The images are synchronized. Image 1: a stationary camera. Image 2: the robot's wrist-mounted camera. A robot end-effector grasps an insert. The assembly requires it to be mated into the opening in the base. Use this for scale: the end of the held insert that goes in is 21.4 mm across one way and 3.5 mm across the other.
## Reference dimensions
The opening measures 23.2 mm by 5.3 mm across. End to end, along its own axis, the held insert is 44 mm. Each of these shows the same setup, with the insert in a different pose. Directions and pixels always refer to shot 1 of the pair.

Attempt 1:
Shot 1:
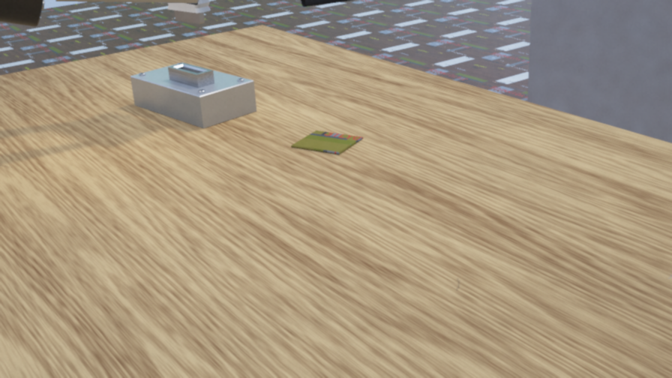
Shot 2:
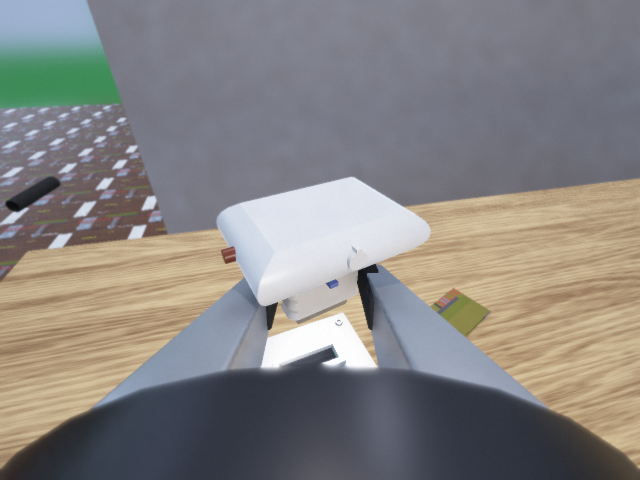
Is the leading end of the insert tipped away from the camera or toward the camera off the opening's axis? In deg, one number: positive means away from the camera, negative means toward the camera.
-1
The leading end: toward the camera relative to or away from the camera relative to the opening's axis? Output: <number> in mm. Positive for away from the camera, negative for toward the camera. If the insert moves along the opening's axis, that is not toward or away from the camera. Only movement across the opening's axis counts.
-4.0
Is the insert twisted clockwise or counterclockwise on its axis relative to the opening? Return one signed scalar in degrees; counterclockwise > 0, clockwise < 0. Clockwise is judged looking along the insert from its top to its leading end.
6
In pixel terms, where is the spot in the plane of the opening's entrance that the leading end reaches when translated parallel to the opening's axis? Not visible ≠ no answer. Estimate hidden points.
[195, 69]

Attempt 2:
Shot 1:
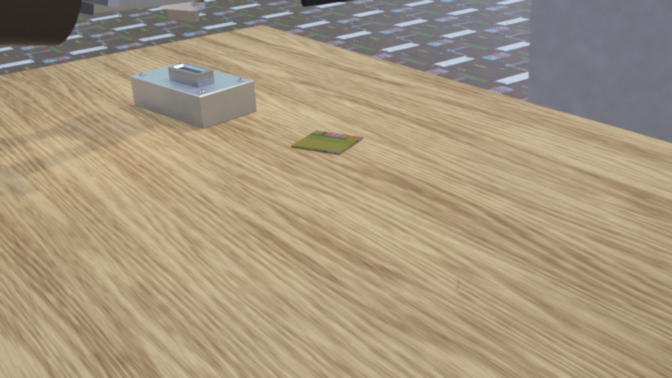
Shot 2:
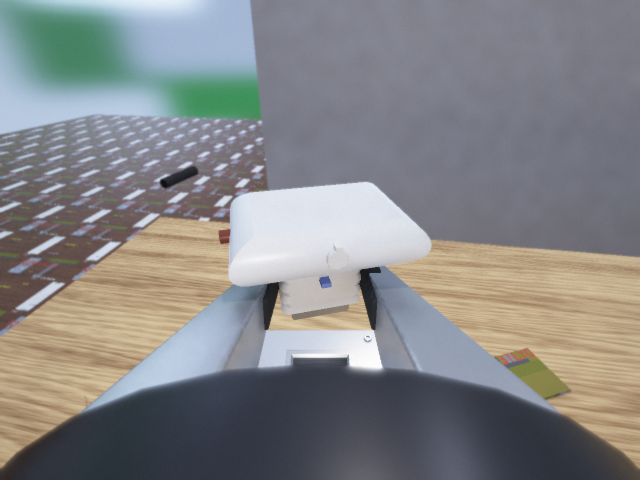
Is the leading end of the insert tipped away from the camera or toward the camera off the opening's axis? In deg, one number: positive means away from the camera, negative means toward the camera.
0
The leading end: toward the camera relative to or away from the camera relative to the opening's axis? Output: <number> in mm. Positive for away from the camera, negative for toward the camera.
-0.1
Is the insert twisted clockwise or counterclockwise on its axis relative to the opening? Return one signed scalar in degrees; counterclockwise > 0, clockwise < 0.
14
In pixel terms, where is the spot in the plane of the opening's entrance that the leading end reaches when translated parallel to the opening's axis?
[189, 68]

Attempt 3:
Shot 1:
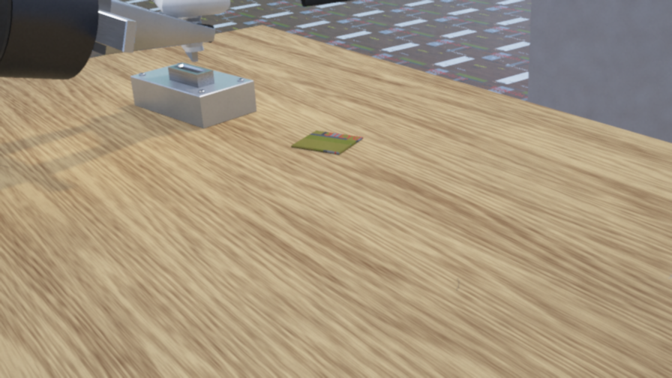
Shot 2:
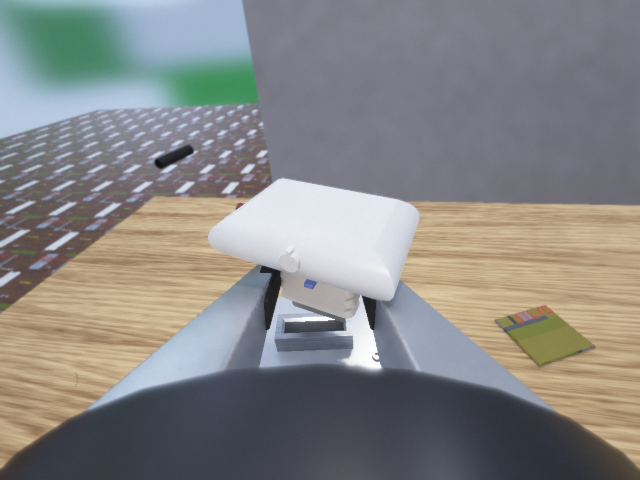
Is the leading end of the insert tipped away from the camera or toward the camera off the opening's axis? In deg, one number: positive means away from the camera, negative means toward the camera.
3
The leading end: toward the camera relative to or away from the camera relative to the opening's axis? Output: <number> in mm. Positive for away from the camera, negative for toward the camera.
-2.3
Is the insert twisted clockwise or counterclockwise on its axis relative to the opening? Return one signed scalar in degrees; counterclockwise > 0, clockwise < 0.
-24
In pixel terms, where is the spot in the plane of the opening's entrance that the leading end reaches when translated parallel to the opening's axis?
[193, 69]

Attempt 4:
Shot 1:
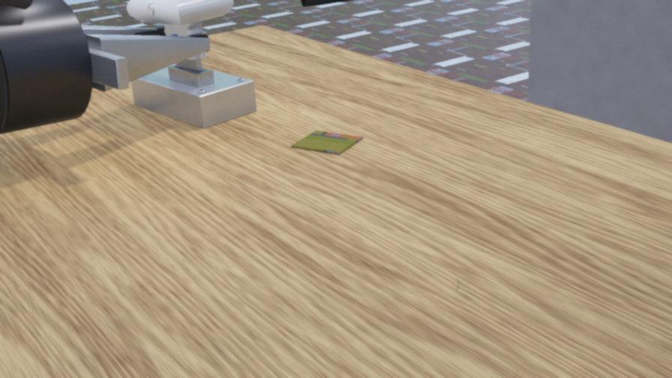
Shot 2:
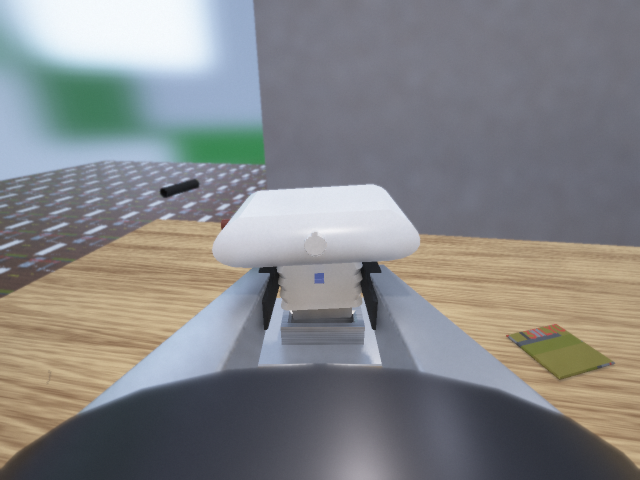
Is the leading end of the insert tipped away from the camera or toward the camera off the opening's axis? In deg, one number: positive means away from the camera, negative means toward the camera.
-2
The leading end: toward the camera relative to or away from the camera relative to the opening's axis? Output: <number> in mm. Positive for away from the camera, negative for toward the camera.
-0.3
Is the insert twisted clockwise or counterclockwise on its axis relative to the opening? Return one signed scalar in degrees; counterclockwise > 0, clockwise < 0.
0
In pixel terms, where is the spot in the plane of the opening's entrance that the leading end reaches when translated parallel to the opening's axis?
[189, 68]

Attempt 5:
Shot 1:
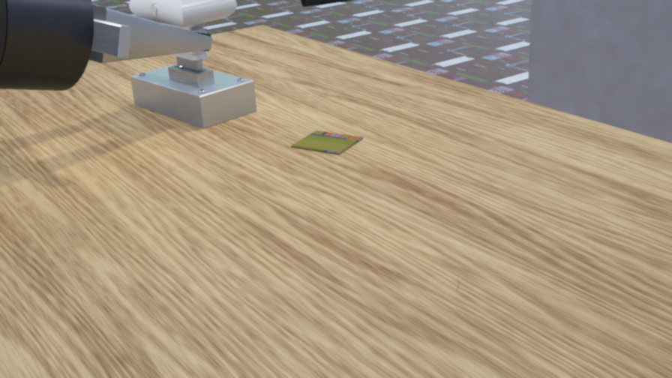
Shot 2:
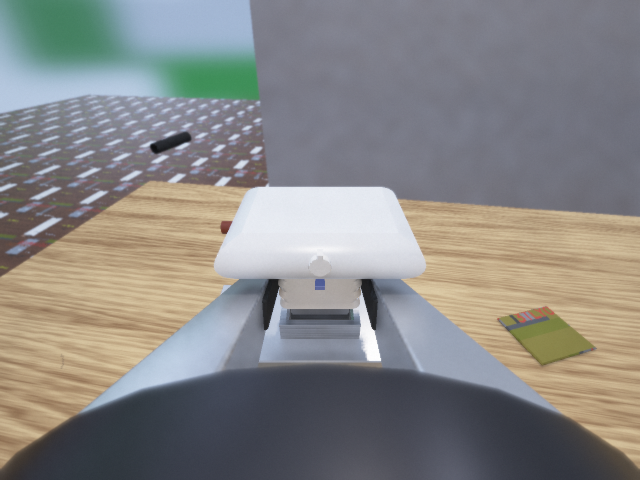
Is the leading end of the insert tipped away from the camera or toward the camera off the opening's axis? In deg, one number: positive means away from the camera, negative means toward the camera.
0
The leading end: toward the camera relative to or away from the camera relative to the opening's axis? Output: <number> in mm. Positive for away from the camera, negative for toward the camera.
0.0
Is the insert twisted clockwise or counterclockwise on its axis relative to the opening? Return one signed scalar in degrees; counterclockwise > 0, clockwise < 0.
0
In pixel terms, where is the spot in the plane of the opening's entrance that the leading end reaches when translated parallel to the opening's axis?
[190, 68]

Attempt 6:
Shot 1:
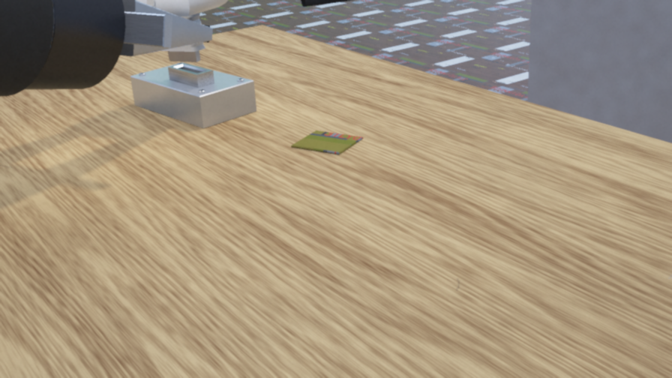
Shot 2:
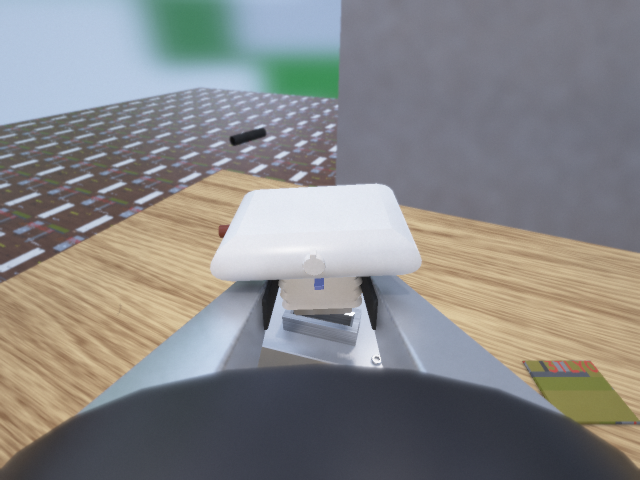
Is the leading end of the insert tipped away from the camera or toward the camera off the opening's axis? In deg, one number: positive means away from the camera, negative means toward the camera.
-3
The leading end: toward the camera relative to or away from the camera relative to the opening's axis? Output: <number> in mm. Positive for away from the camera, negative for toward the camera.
-3.1
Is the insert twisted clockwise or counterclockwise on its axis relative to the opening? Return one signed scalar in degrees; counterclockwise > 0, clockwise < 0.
15
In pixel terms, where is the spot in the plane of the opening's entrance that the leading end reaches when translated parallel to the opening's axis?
[186, 70]
